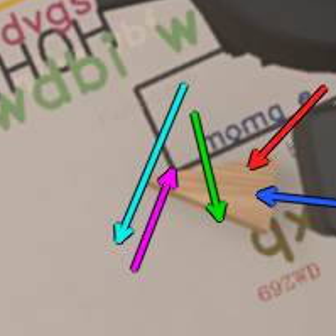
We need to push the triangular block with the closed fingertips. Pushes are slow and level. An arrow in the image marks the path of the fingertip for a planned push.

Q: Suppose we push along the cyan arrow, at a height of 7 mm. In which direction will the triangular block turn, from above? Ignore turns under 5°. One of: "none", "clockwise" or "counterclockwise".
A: counterclockwise
